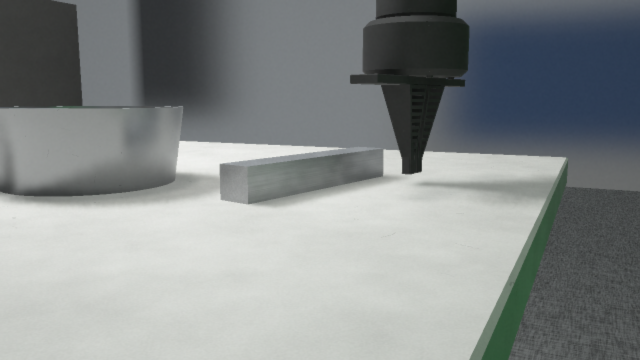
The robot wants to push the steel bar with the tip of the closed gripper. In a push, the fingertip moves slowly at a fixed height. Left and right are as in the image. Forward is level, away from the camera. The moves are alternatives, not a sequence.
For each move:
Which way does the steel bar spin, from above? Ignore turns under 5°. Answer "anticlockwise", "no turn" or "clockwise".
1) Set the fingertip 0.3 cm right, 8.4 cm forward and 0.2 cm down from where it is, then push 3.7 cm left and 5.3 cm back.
no turn
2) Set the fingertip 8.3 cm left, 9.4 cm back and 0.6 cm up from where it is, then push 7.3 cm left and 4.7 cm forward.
clockwise
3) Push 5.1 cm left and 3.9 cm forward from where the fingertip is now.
anticlockwise
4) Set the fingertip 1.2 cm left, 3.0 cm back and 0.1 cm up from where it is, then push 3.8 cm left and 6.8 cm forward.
anticlockwise
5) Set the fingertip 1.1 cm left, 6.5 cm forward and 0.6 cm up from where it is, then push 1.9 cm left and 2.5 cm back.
no turn
